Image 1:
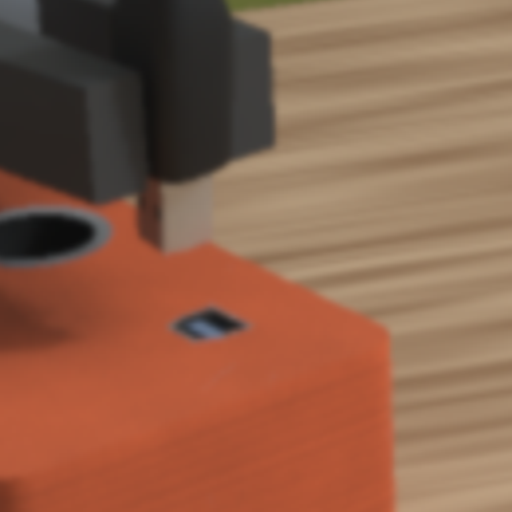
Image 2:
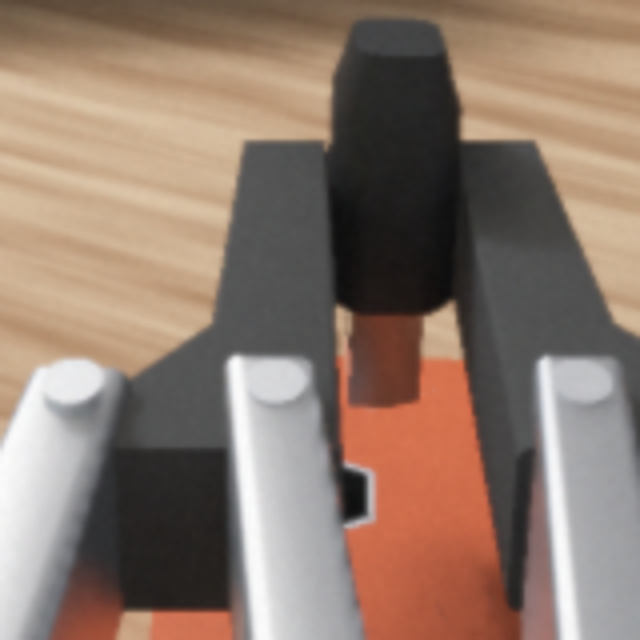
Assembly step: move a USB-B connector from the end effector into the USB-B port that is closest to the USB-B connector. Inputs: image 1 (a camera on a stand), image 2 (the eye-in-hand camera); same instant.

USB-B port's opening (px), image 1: (206, 325)
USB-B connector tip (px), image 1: (171, 237)
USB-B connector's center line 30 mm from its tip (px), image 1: (171, 29)
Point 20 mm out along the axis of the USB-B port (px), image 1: (197, 186)
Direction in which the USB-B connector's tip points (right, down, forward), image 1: [0.01, 0.81, 0.59]
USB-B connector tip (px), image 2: (381, 386)
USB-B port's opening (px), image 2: (332, 494)
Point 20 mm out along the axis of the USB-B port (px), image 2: (334, 340)
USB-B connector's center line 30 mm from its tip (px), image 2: (394, 112)
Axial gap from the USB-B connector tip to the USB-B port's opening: 14 mm
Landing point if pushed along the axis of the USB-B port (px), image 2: (377, 493)
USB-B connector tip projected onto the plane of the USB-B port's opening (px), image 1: (178, 336)

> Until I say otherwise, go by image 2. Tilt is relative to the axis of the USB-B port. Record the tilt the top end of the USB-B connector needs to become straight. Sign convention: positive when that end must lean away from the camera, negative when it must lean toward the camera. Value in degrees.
-8°

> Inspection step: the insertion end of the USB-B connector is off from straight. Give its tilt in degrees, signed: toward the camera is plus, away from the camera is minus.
8°

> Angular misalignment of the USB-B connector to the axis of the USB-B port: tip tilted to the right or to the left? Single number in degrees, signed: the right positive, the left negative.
-1

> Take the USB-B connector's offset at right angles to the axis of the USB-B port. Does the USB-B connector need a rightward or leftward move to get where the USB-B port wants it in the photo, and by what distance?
Leftward, 5 mm
